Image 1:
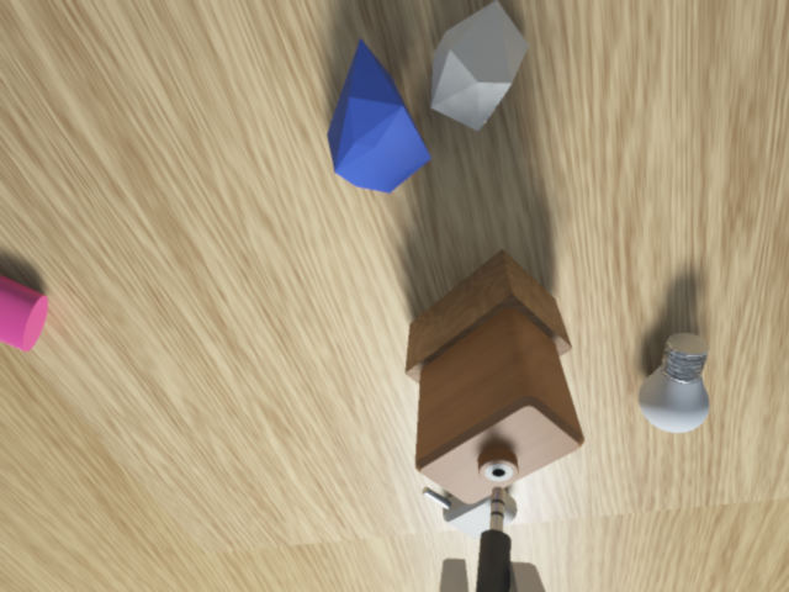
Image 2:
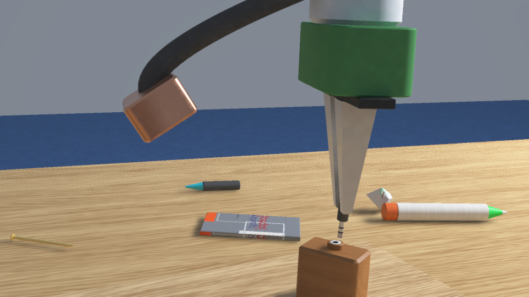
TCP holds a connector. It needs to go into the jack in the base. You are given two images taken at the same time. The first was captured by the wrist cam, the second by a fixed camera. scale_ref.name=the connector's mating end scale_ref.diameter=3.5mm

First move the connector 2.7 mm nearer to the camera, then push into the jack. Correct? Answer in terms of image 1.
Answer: No. Swing the connector's tail end 8° to the right, pivoting on its tip. Then make that move, and push it straight in.
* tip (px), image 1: (498, 489)
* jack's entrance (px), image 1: (498, 472)
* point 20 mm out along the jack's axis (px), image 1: (506, 544)
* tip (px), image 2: (339, 237)
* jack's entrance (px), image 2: (335, 242)
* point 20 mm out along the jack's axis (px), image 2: (337, 214)
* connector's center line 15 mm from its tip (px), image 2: (342, 217)
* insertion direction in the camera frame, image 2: [-0.05, 0.97, 0.24]
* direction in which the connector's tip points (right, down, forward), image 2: [-0.09, 0.92, 0.37]
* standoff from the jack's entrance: 3.2 mm
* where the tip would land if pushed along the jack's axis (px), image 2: (339, 242)
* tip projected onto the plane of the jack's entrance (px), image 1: (497, 478)
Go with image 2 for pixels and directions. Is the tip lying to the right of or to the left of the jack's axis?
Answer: right
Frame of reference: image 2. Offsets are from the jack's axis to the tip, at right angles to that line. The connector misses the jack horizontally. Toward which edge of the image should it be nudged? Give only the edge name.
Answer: left
